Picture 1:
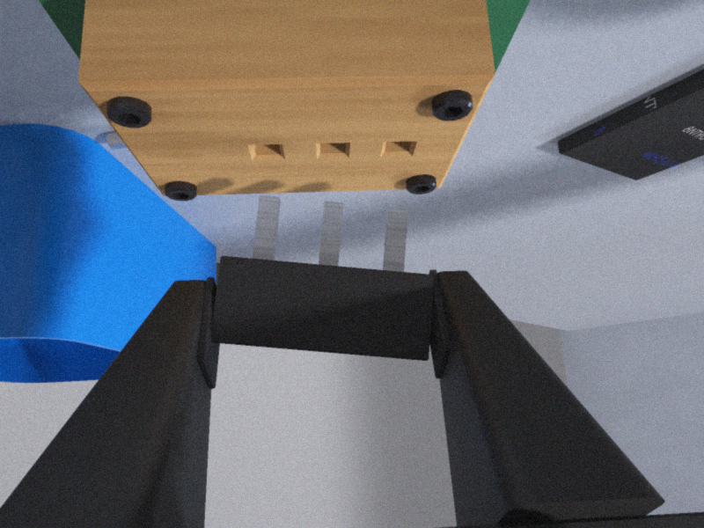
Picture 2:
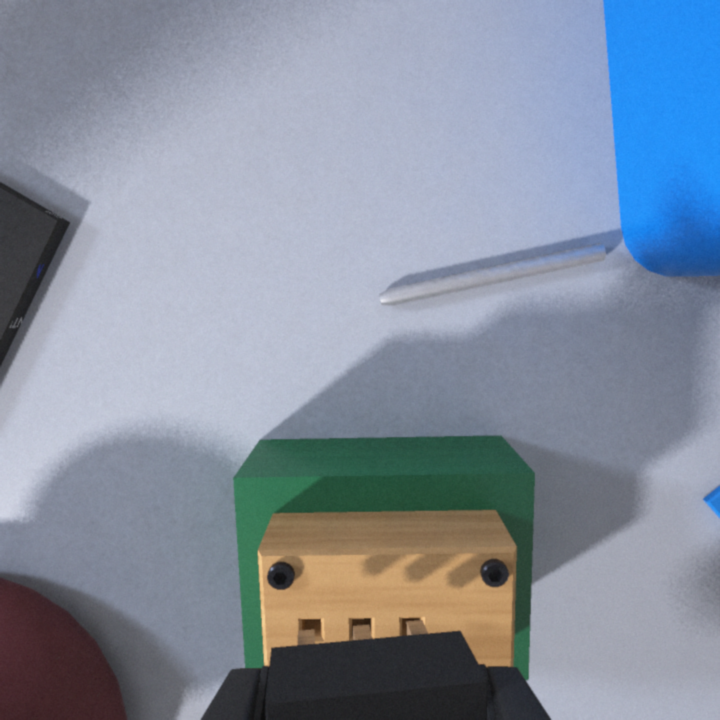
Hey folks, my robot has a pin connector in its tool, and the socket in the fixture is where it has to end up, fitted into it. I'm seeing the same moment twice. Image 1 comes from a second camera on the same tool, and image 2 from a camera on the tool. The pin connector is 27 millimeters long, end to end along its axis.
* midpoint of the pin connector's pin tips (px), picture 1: (334, 204)
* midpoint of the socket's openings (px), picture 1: (333, 150)
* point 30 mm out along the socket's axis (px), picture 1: (339, 312)
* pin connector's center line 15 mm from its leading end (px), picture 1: (326, 283)
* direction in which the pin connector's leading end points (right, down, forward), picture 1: [0.08, -0.98, 0.15]
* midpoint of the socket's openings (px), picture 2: (361, 629)
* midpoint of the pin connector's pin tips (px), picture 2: (361, 633)
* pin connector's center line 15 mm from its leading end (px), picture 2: (370, 678)
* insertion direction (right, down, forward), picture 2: [0.01, -0.15, 0.99]
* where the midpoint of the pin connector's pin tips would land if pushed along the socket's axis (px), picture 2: (361, 609)
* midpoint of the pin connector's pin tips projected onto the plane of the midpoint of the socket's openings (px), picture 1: (332, 163)

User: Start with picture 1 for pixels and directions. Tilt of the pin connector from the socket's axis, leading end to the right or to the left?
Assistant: right

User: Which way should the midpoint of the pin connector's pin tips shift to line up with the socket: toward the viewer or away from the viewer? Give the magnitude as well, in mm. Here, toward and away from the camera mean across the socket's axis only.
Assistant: toward, 5 mm

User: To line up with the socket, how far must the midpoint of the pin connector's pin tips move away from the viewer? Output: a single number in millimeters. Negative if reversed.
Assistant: -5

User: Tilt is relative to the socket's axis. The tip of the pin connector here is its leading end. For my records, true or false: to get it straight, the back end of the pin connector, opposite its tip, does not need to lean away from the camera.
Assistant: True

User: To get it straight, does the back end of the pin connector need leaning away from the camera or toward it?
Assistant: Toward the camera
